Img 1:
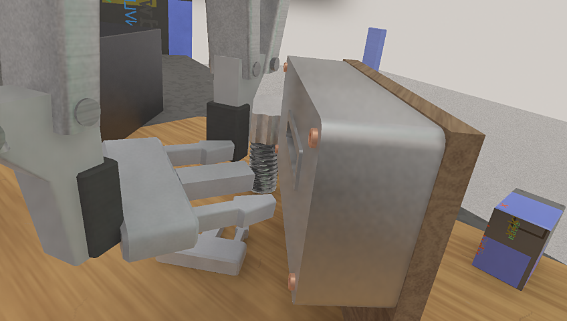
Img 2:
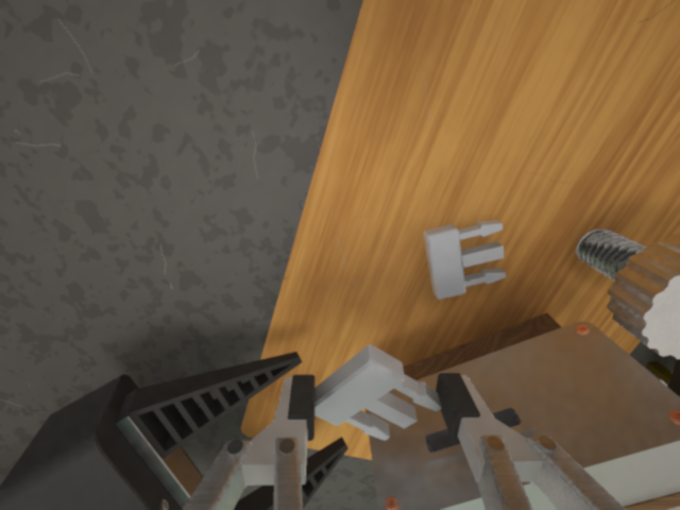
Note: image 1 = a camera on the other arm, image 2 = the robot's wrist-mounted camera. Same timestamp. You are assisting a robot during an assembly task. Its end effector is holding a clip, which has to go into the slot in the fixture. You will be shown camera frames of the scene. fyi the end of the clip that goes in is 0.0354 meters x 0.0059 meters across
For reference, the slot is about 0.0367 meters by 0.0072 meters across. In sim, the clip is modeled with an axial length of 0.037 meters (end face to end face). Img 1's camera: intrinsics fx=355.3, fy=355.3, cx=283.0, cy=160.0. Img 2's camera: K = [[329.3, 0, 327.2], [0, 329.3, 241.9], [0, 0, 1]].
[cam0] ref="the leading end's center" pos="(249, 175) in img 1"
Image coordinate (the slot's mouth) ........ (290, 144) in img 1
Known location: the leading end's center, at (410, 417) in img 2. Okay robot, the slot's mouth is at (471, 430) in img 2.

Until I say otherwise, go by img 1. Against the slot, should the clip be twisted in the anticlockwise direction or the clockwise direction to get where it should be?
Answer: anticlockwise

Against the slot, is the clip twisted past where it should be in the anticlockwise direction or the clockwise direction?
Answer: clockwise

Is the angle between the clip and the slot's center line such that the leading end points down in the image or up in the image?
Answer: up

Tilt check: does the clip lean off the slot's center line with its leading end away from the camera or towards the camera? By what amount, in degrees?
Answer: away, 25.4 degrees

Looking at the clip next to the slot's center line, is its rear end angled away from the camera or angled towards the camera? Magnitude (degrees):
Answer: towards, 25.4 degrees

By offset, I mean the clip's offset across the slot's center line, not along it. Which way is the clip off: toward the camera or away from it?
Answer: Toward the camera, 16.6 mm.

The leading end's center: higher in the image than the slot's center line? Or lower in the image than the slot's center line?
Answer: lower

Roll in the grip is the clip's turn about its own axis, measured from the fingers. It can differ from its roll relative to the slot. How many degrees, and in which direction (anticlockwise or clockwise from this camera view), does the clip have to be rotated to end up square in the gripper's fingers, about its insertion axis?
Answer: 7.6°, anticlockwise

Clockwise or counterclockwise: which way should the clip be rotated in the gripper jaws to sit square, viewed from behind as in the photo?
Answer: Counterclockwise

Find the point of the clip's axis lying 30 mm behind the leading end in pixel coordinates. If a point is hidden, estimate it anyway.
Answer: (140, 190)

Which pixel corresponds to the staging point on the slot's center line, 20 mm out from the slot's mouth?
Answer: (232, 140)

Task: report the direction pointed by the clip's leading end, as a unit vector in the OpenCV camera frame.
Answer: [0.86, -0.10, 0.51]

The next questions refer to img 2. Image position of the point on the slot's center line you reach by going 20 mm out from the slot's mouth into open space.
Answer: (455, 397)

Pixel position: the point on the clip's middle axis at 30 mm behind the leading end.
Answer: (350, 386)

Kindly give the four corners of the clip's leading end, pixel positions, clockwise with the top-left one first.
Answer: (382, 426), (438, 393), (442, 407), (383, 441)

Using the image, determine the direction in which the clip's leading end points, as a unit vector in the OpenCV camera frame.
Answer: [0.80, 0.53, 0.27]

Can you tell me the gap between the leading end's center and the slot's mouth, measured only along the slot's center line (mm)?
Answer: 13.4 mm

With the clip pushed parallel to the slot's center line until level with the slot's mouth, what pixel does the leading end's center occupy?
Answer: (422, 438)

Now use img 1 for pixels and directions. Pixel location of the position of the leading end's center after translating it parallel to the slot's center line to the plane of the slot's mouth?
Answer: (294, 178)

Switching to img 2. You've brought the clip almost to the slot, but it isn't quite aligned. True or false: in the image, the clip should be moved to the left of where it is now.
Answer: False

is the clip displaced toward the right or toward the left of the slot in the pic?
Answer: toward the left
